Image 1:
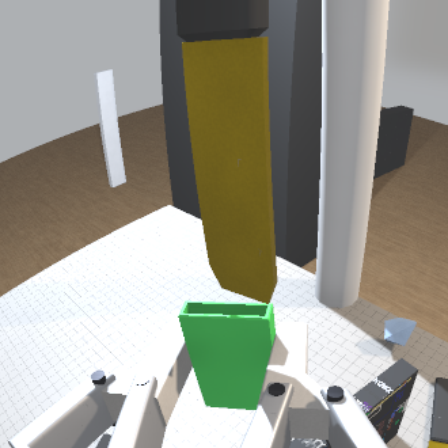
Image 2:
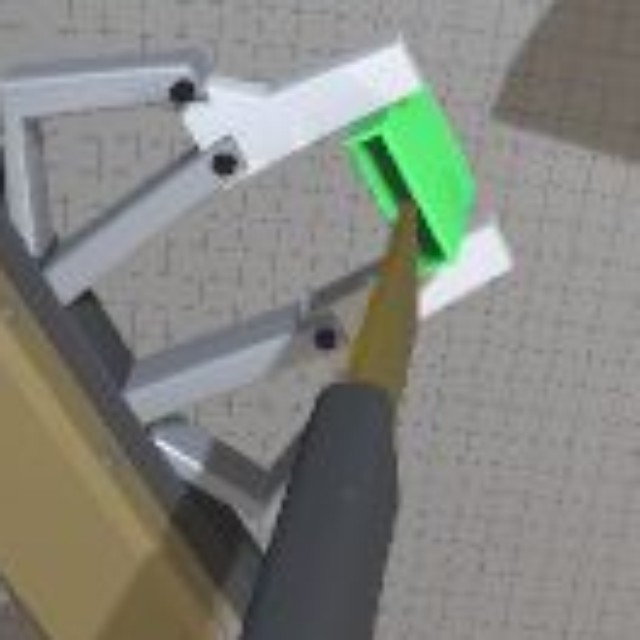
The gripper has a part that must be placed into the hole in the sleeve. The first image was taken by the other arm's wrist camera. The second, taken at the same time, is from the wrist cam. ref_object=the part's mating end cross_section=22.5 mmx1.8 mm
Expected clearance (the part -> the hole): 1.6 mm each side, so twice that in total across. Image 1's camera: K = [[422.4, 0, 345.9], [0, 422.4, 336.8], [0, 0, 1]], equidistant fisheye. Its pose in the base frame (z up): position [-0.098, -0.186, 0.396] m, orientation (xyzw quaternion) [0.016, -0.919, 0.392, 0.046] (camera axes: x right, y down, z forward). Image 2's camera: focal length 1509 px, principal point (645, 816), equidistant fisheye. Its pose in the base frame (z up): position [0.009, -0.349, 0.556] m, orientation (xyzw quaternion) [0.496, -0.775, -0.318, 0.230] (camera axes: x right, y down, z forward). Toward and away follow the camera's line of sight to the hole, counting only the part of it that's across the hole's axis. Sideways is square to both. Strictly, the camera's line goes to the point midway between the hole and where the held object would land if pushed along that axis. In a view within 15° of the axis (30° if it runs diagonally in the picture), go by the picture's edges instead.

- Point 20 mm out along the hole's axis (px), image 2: (386, 244)
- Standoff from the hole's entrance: 5.4 mm
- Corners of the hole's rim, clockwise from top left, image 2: (353, 145), (380, 133), (447, 259), (420, 270)
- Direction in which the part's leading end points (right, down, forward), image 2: [-0.02, -0.69, 0.73]
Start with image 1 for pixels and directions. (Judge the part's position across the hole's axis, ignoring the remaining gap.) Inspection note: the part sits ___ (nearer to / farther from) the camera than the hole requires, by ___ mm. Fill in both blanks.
Nearer to, 2.1 mm
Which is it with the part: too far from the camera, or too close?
Too close to the camera, 2.1 mm.
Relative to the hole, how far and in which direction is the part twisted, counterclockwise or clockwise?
It's twisted 24.0° clockwise.
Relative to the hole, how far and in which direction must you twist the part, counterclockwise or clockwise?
Twist it 24.0° counterclockwise.
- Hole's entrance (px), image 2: (401, 202)
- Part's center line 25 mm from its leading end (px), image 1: (235, 217)
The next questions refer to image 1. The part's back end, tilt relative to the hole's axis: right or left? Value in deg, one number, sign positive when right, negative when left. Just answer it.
0.2
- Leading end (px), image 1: (244, 295)
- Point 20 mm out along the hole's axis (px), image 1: (214, 251)
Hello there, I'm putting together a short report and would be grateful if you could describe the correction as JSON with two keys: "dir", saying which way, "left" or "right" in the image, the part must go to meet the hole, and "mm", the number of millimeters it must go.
{"dir": "left", "mm": 6.5}
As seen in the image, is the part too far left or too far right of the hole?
Too far right
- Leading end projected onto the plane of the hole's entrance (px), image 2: (419, 236)
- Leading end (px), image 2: (415, 247)
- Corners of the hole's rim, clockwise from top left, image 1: (187, 302), (268, 305), (265, 316), (182, 313)
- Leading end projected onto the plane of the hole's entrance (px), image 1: (246, 309)
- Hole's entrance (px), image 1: (224, 309)
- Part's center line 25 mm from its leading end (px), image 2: (398, 306)
